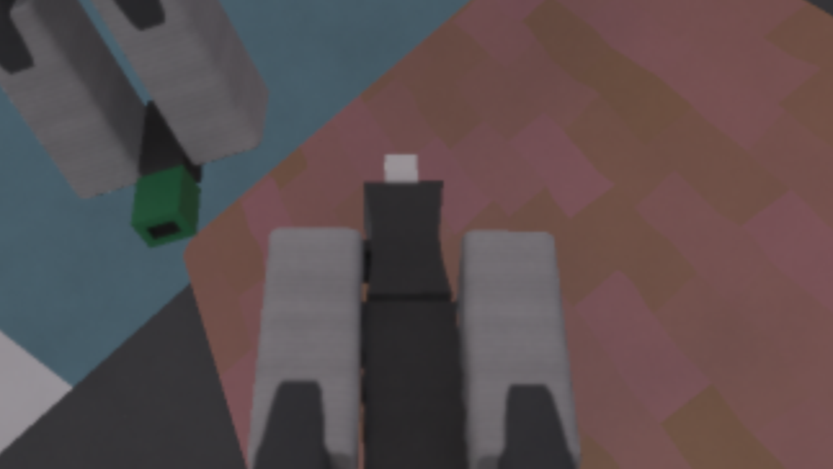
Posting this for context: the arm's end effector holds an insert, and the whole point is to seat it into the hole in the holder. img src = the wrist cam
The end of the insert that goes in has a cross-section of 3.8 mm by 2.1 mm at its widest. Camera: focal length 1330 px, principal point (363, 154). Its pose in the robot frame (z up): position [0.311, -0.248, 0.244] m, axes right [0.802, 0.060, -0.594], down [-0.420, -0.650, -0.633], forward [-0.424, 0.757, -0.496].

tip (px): (400, 160)
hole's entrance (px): (163, 230)
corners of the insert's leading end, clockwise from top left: (385, 154), (416, 154), (415, 166), (384, 166)
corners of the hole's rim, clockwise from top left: (144, 228), (173, 220), (182, 231), (154, 239)
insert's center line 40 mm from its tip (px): (414, 445)
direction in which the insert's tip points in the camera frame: [-0.02, -0.73, 0.69]
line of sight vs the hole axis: 50.3 degrees
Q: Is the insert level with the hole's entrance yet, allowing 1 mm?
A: yes
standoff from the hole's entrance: 0.2 mm
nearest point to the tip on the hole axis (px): (163, 230)
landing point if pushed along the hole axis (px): (400, 159)
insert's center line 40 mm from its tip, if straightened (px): (414, 445)
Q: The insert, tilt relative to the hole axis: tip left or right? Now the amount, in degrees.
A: 0.0 degrees
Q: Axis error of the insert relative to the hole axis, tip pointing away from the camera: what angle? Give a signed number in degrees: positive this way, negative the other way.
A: 0.0
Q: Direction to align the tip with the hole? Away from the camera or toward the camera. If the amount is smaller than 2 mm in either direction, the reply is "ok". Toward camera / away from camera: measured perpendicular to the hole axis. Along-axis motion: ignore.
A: away
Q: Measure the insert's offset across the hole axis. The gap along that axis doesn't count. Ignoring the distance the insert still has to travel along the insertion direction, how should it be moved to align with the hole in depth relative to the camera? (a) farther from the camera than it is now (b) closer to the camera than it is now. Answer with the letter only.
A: a
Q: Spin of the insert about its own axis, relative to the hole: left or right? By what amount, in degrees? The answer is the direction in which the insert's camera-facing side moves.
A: Can't tell exactly from this view: probably between 6.0 degrees right and 39.0 degrees right. I'd look again from closer, or from another side.
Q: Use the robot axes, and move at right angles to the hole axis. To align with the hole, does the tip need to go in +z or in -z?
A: +z
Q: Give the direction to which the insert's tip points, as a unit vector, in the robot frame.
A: [0.00, 0.99, 0.13]
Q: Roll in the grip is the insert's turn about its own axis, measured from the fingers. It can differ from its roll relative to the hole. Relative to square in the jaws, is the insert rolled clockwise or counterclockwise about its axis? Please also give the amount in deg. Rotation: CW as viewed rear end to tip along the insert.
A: Unclear from this view: somewhere between 20.0 degrees clockwise and 12.0 degrees counterclockwise. I'd look again from closer, or from another side.
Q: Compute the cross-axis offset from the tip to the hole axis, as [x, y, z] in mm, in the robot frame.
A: [-32.1, -1.0, 7.8]
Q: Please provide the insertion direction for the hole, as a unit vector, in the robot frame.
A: [0.00, 0.99, 0.13]
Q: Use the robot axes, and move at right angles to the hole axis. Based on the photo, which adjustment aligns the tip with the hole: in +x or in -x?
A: -x
